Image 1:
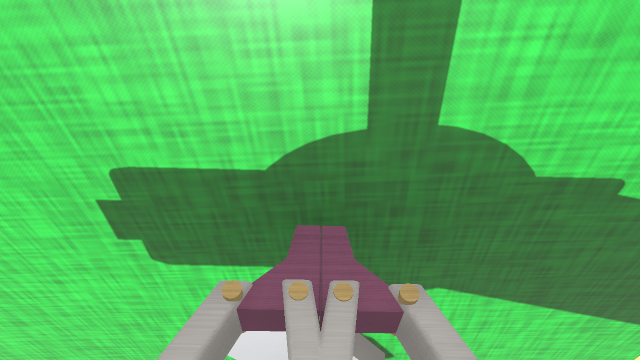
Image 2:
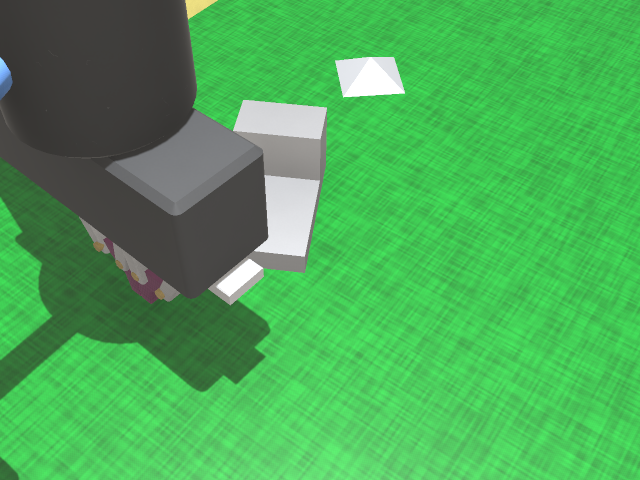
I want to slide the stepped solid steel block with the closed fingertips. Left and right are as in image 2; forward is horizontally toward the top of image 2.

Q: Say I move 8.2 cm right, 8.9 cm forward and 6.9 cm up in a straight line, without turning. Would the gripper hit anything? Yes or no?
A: No
